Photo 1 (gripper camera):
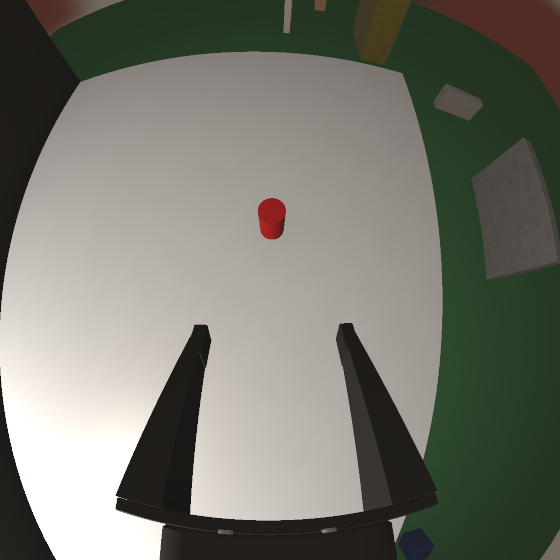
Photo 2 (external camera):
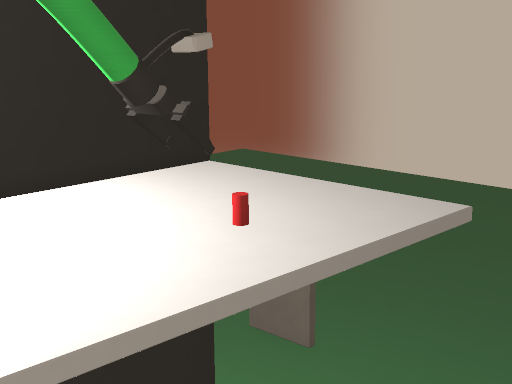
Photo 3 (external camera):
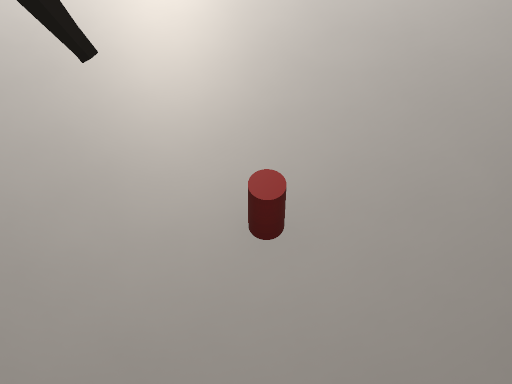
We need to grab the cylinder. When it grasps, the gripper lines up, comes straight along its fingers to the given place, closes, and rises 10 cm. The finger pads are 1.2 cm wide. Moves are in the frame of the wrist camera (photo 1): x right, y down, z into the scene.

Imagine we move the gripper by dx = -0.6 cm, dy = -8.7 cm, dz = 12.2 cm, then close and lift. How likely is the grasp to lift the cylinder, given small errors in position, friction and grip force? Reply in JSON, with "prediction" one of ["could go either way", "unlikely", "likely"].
{"prediction": "could go either way"}

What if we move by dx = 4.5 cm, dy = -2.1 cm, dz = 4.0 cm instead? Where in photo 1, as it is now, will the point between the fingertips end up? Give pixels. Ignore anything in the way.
(335, 292)

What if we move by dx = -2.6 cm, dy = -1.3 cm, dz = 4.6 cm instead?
(239, 303)

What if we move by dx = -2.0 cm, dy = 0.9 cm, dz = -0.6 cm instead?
(238, 350)

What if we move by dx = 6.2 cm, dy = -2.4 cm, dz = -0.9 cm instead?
(384, 292)

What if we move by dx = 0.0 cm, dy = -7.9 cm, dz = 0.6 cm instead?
(273, 200)

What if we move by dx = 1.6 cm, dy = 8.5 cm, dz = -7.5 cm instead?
(307, 542)

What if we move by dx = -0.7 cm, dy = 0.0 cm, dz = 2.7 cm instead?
(264, 325)

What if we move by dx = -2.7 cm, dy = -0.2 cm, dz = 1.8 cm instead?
(232, 323)
